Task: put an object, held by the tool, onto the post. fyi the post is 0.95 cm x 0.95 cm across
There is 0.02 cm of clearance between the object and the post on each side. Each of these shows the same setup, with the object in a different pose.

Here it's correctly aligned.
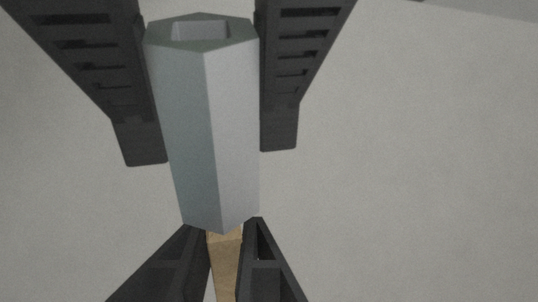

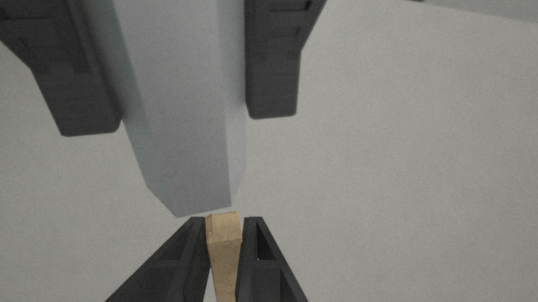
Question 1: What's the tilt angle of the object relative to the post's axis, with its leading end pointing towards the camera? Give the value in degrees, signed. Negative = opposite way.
-7
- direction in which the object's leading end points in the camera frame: [-0.06, 0.71, 0.70]

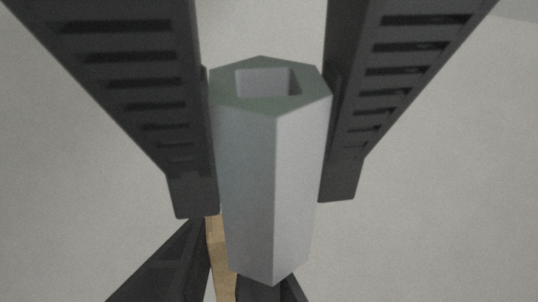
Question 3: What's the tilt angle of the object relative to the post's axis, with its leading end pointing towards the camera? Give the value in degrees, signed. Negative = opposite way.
0
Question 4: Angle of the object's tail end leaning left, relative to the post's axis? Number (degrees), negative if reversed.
0
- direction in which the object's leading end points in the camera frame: [-0.02, 0.79, 0.61]

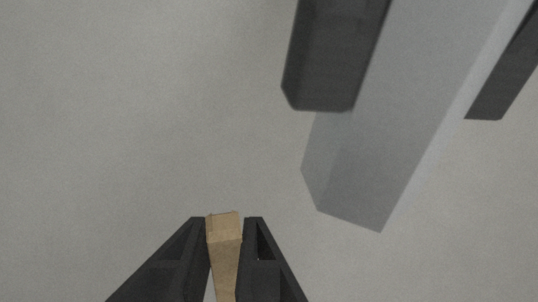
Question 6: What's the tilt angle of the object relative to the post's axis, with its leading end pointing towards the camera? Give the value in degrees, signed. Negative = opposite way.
3
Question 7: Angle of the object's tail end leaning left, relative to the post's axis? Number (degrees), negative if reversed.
-8
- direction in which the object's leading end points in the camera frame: [-0.18, 0.81, 0.56]

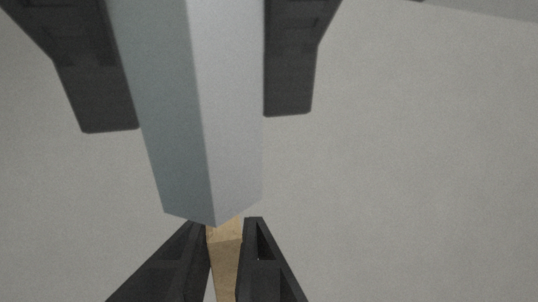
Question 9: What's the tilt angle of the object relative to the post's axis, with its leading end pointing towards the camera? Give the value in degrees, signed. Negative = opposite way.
0
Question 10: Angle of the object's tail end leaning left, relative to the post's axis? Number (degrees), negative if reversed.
0
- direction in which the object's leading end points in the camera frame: [-0.03, 0.79, 0.61]

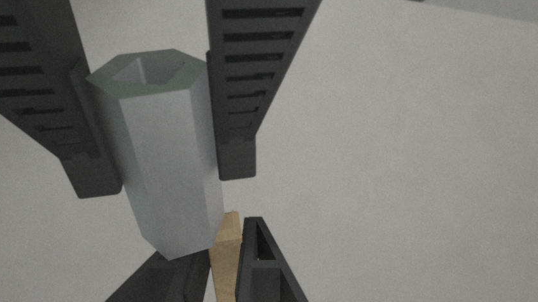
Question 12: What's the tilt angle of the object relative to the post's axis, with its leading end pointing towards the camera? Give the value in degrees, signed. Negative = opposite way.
0
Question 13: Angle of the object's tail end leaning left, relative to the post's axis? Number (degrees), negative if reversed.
0
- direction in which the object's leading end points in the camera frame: [-0.03, 0.79, 0.61]

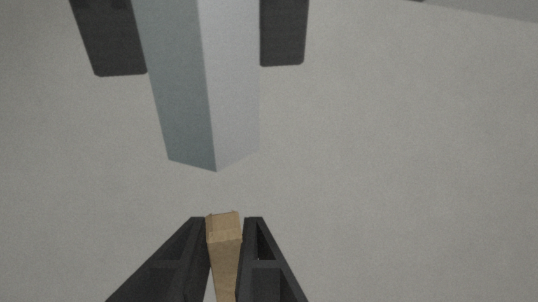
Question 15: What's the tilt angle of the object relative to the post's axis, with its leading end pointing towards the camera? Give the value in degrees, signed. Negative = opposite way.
-1
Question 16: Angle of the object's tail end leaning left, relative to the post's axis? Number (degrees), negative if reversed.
0
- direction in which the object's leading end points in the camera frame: [-0.03, 0.79, 0.62]

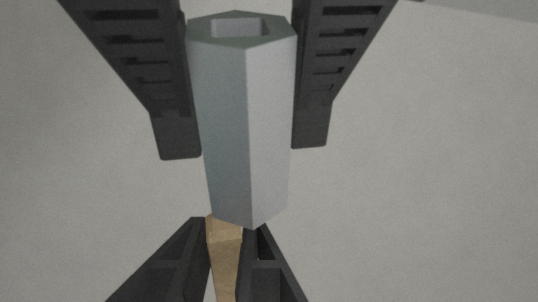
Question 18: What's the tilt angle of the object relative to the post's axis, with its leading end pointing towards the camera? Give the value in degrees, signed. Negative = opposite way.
0
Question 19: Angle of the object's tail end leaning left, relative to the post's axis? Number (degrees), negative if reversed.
1
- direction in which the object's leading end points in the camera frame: [-0.02, 0.79, 0.61]
